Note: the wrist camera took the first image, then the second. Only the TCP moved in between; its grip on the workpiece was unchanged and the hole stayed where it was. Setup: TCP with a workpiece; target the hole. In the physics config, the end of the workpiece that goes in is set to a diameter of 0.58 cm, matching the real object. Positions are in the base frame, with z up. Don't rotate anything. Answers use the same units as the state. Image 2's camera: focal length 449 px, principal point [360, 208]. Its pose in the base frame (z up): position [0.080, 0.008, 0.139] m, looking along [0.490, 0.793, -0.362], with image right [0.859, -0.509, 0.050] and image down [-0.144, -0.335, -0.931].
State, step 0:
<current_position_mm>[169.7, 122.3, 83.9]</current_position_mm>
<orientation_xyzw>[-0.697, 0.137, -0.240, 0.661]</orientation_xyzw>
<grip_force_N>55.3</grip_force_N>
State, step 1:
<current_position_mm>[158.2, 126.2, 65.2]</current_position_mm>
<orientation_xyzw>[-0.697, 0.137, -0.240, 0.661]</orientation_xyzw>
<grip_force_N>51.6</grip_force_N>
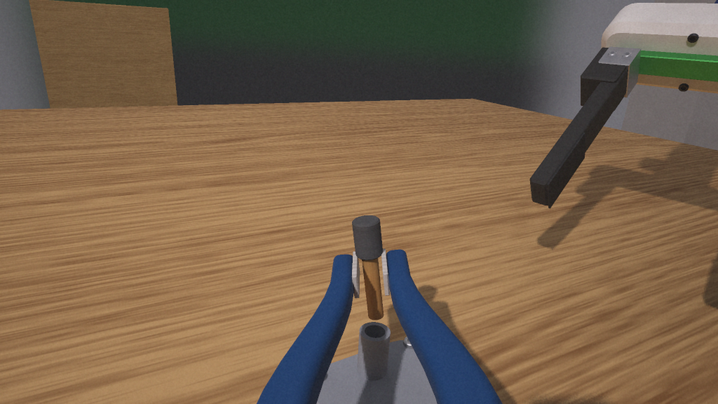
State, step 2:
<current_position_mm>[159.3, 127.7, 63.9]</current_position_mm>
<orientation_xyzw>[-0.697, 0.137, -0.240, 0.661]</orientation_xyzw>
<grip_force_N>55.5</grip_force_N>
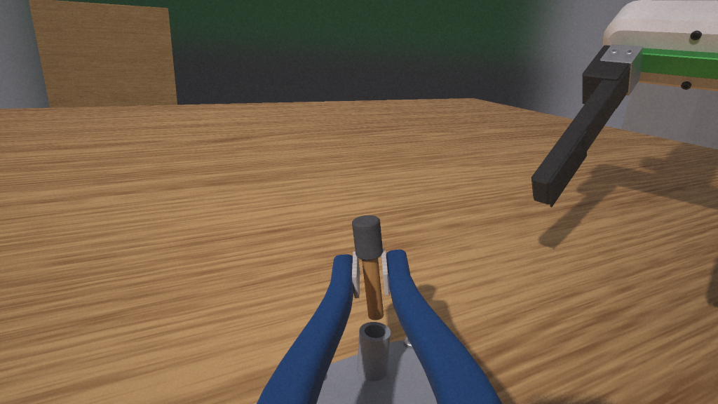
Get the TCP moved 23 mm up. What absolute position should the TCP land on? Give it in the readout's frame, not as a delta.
[159.3, 127.7, 86.9]
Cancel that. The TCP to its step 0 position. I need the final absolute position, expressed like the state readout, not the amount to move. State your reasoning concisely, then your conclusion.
Now at [159.3, 127.7, 63.9]
Move by [10.4, -5.4, 20.0]
x: 159.3 + 10.4 = 169.7
y: 127.7 - 5.4 = 122.3
z: 63.9 + 20.0 = 83.9
=> [169.7, 122.3, 83.9]
